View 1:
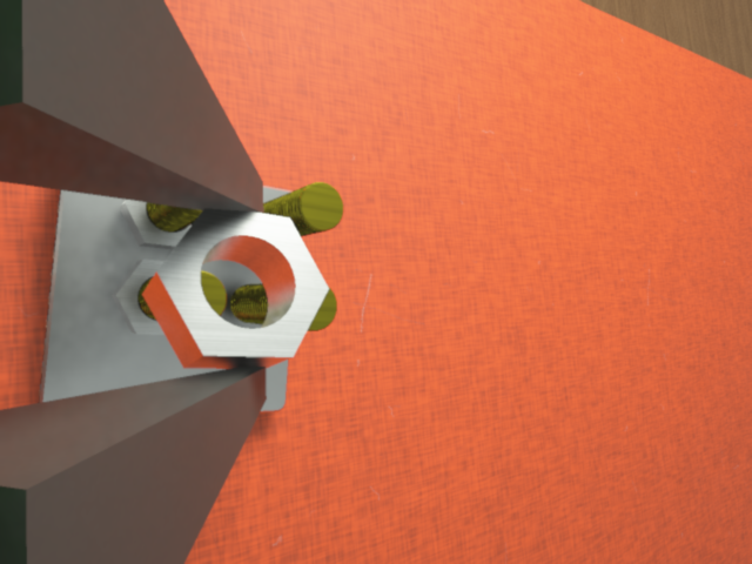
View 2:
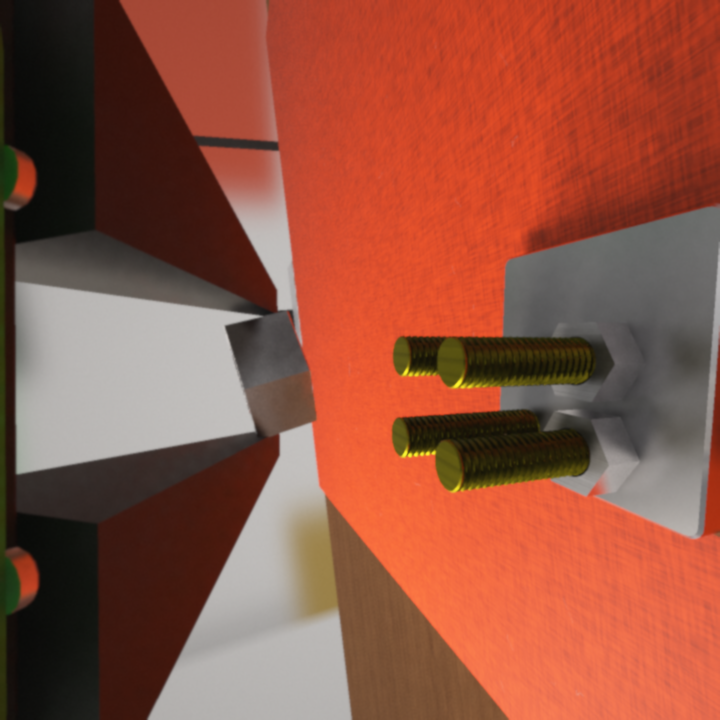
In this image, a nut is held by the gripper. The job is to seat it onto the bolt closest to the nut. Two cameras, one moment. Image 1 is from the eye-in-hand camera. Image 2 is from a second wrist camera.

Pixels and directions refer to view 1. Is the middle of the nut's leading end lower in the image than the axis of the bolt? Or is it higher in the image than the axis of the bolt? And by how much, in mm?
Lower, 0.1 mm
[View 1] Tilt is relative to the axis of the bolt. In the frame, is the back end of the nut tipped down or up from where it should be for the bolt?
up
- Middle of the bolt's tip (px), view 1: (199, 298)
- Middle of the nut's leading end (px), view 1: (226, 301)
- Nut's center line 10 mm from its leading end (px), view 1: (243, 286)
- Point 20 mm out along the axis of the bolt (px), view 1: (220, 299)
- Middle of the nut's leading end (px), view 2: (297, 364)
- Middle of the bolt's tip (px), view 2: (449, 362)
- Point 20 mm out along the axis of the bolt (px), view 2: (387, 363)
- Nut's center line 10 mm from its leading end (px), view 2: (255, 375)
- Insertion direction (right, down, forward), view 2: [0.94, -0.01, 0.34]
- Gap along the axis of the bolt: 46.1 mm
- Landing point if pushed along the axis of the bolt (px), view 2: (462, 362)
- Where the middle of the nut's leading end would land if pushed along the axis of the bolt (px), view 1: (173, 299)
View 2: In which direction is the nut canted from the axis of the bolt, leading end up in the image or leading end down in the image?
Up
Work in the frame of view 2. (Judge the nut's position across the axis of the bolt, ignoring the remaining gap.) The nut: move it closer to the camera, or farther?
Farther
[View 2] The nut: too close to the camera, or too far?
Too close
